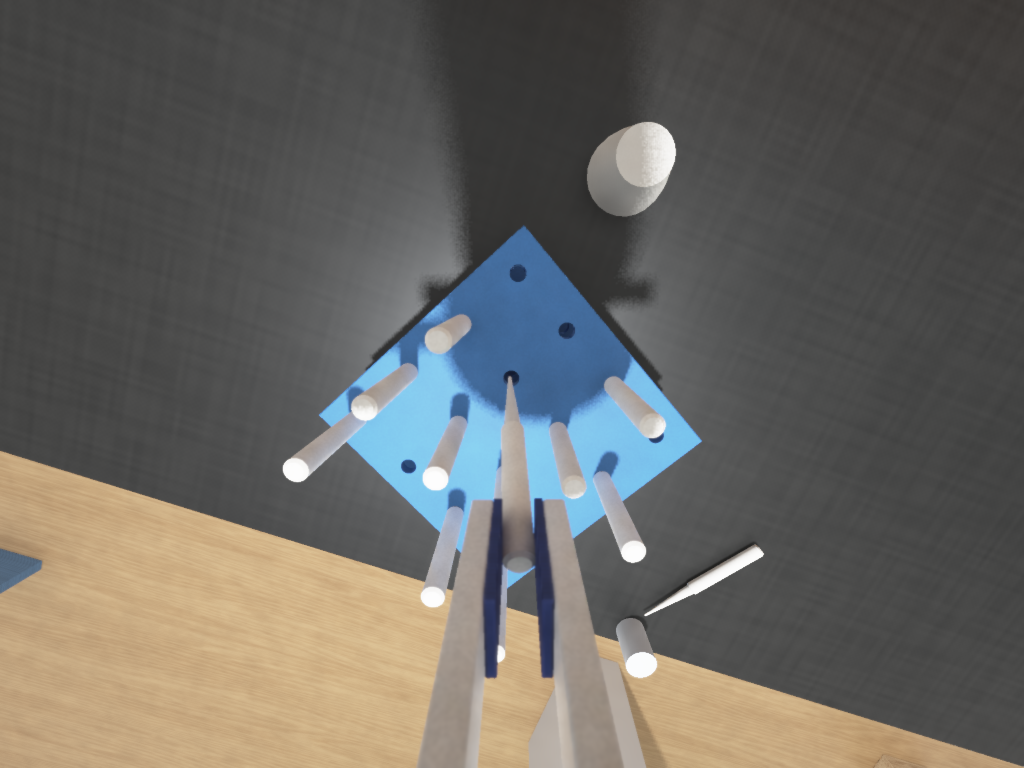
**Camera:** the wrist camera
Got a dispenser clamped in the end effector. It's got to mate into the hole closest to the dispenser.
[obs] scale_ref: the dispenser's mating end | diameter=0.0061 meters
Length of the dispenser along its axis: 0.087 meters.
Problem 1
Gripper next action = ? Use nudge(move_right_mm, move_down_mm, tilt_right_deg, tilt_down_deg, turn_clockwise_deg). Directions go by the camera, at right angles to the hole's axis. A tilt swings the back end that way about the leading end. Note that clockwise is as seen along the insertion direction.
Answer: nudge(0.6, 0.7, -2, -17, 0)
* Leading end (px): [509, 377]
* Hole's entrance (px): [511, 378]
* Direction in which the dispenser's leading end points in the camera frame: [-0.04, -0.49, 0.87]
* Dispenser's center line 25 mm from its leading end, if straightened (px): [508, 393]
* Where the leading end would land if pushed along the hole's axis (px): [509, 376]
